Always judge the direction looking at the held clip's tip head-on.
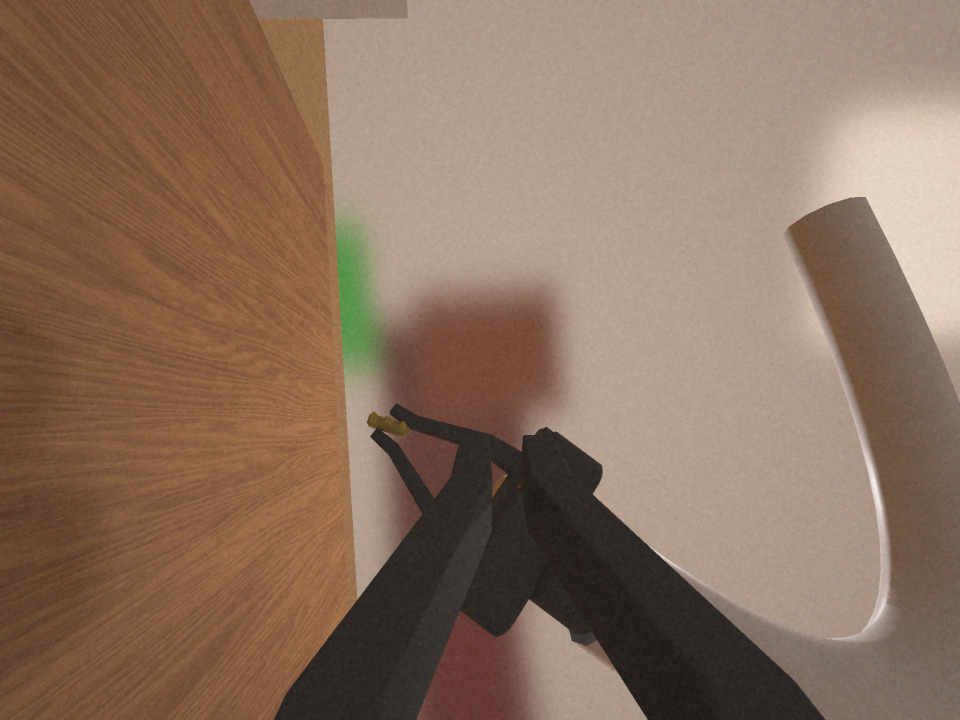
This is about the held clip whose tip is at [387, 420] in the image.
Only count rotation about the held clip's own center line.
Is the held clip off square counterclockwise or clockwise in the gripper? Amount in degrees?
19° counterclockwise

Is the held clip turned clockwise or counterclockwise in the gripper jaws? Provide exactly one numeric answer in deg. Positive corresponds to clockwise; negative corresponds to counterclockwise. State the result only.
-19
